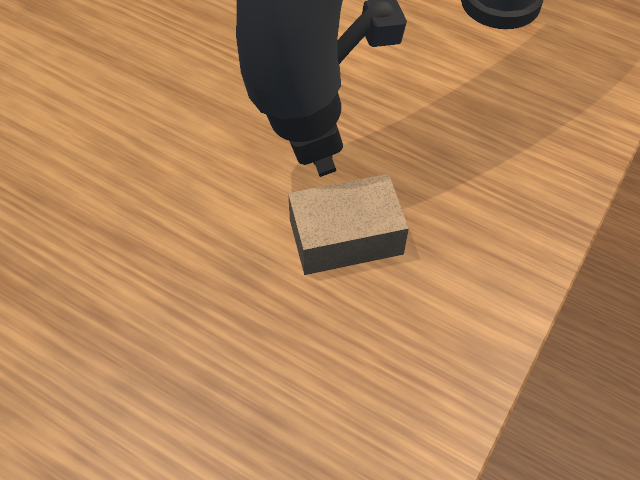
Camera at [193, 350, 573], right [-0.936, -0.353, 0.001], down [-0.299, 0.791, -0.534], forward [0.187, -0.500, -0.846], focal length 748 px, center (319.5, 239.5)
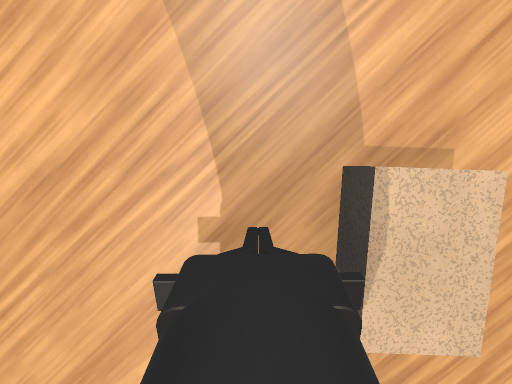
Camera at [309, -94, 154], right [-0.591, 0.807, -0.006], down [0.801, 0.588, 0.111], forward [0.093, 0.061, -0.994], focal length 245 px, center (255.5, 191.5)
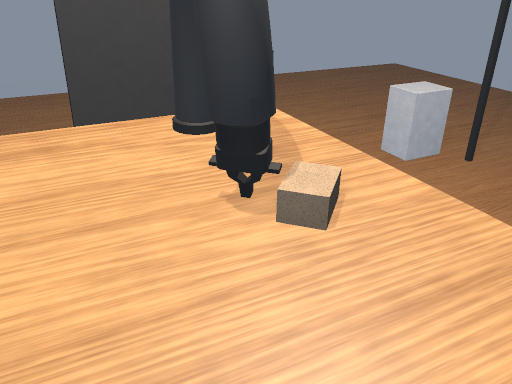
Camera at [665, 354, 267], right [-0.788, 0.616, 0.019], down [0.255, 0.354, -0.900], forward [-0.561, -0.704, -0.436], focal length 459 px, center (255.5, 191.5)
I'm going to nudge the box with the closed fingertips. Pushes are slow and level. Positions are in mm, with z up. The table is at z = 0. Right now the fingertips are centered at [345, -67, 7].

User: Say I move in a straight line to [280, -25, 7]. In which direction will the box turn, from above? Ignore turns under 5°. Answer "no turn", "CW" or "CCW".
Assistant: CW
